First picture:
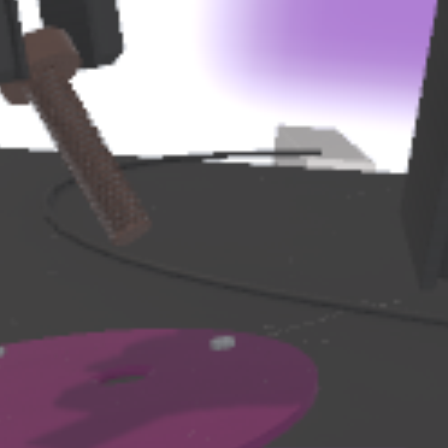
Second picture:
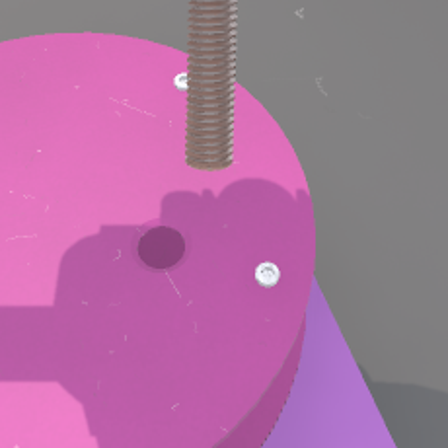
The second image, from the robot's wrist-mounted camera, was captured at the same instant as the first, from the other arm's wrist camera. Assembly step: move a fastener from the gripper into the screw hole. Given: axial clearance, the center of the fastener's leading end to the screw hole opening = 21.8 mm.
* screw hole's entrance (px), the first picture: [123, 374]
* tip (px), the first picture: [132, 234]
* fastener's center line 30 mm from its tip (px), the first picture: [49, 90]
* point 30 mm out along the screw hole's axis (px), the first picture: [94, 196]
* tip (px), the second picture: [208, 162]
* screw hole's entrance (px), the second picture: [161, 244]
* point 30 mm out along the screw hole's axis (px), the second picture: [153, 137]
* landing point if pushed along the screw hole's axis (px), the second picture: [209, 237]
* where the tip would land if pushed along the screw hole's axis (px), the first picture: [152, 359]
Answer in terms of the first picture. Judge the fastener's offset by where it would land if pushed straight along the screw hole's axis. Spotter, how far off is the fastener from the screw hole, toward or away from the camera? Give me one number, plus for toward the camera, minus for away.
-7 mm
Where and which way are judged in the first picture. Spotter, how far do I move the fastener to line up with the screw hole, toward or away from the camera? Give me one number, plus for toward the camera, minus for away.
+7 mm
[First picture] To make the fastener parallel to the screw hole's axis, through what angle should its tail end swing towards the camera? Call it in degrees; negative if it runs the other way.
25
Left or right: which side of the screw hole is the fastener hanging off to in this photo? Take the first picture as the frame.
right
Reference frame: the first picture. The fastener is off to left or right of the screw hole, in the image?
Right
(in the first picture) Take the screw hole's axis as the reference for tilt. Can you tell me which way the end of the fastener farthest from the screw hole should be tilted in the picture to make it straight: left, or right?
Right
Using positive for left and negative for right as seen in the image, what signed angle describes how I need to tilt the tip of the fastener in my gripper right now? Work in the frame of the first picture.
20°
